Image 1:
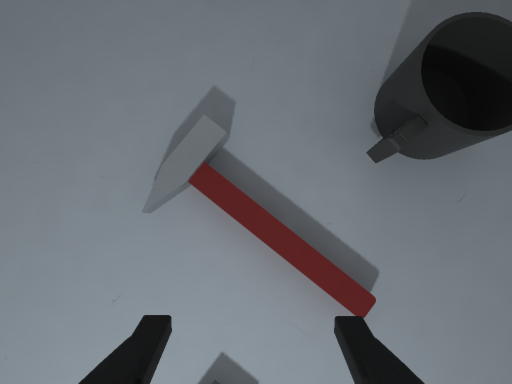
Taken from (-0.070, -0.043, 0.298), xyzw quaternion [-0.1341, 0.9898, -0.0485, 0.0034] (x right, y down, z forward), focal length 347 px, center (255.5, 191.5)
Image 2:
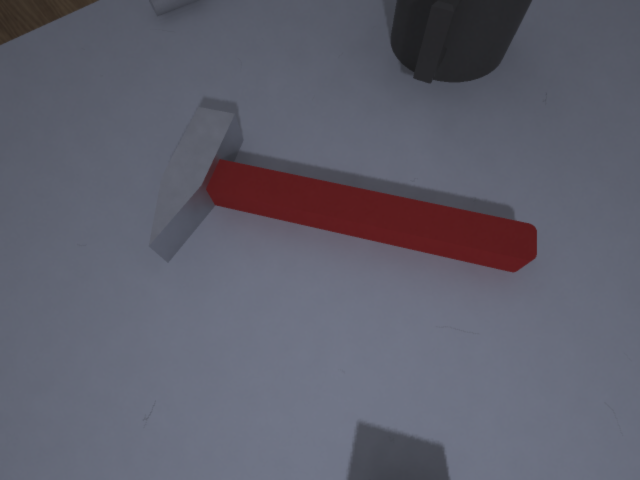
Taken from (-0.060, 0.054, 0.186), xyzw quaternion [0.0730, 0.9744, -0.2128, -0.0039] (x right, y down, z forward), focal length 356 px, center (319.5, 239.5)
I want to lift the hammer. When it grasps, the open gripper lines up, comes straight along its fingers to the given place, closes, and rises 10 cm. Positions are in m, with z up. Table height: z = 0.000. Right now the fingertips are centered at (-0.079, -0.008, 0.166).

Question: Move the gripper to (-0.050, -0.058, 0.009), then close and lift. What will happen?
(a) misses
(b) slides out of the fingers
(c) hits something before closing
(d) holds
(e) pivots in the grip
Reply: e

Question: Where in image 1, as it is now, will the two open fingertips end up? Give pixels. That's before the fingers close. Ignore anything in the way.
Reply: (199, 201) and (270, 202)

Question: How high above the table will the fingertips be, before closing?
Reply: 0.009 m
